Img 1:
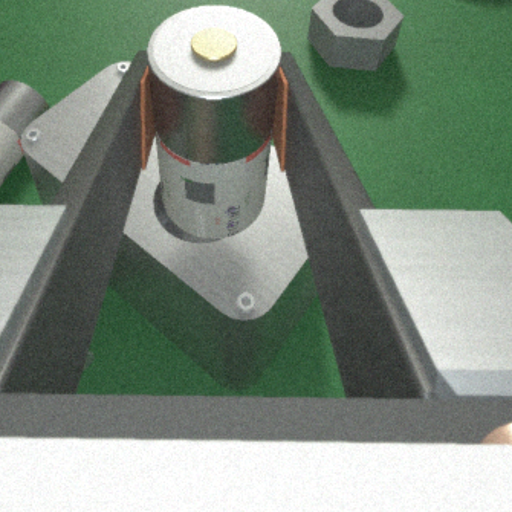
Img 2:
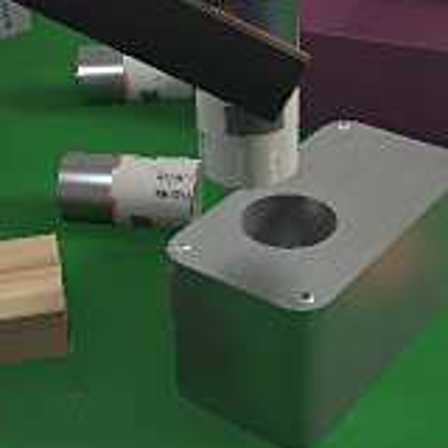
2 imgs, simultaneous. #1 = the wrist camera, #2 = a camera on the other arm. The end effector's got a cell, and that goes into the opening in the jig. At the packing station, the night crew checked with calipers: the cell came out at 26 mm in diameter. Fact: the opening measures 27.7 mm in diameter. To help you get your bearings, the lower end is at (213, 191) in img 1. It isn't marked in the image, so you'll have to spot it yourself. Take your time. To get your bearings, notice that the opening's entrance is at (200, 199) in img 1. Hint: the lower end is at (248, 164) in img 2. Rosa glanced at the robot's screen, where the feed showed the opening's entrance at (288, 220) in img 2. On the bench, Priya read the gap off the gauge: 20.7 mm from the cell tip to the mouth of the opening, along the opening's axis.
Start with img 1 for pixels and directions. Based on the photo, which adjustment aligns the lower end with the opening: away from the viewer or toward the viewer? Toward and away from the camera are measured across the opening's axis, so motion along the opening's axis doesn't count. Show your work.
Img 1: lower end at (213, 191), opening at (200, 199)
Img 2: lower end at (248, 164), opening at (288, 220)
Let g be the gap along the axis, d the offset away from img 1's camera, and s the offset to the right in img 1
s ≈ 3.4 mm
In img 1 it looks 1.8 mm out along the axis: 0.55 g + 0.84 d - 0.02 s = 1.8
In img 2 it looks 14.7 mm out along the axis: 0.83 g + 0.06 d - 0.55 s = 14.7
Solving: g = 20.8 mm, d = -11.4 mm
Answer: away

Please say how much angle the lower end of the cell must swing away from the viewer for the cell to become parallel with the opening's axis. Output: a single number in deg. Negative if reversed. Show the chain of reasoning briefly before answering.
If it were straight, the cell would be seen about 34° from end-on
It's seen about 33° from end-on
Its top leans 34 - 33 = 1° toward the viewer, so its lower end points away from the viewer
Answer: -1

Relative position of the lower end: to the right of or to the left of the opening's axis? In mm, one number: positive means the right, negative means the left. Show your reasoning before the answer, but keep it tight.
Lower end at (213, 191), opening at (200, 199)
Gap along the axis ≈ 20.7 mm
Pushed straight in, it lands at (212, 234)
Its miss has a component of 12.0 px to the right
Scale that way ≈ 3.53 px/mm
Offset = 12.0 / 3.53 = 3.4 mm
Answer: +3.4

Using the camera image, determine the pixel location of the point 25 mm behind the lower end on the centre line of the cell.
(213, 129)

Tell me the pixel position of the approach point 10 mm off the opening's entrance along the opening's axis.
(200, 179)

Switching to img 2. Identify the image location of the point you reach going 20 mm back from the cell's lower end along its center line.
(247, 95)

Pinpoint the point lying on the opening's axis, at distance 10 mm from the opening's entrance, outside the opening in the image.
(289, 190)

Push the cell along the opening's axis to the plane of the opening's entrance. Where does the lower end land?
(249, 228)
